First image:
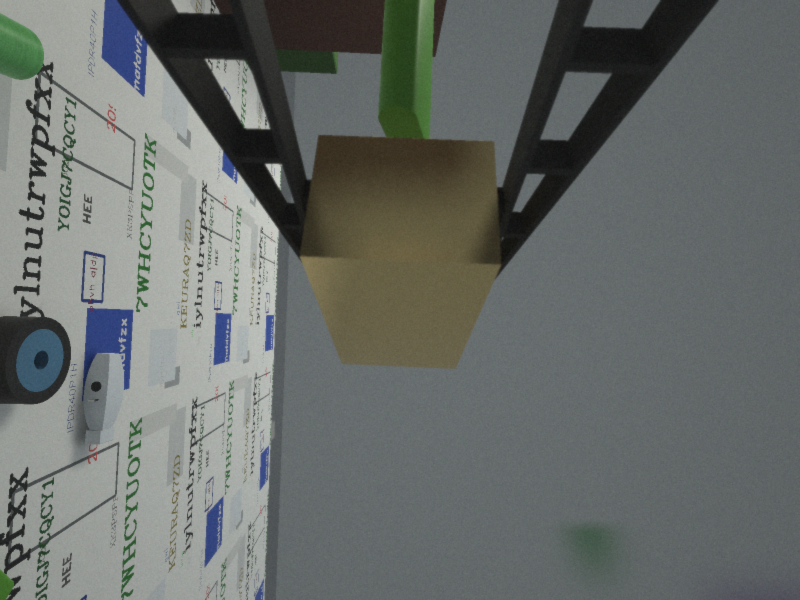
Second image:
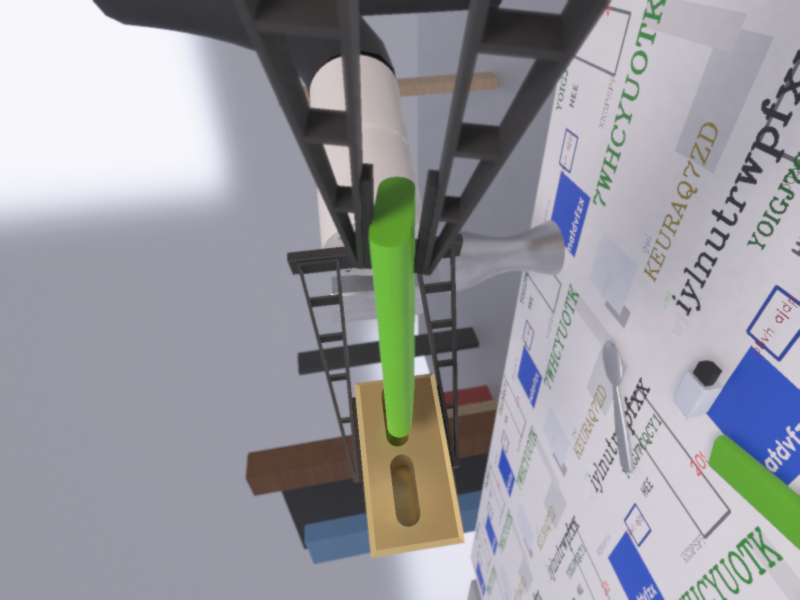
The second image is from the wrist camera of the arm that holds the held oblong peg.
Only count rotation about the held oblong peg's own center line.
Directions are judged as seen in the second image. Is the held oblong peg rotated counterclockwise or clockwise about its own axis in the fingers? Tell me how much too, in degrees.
clockwise, 1°
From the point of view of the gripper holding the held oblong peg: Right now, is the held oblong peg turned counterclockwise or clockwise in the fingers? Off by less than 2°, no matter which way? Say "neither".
neither
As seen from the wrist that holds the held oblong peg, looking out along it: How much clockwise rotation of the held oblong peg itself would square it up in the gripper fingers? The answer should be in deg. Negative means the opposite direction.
-1
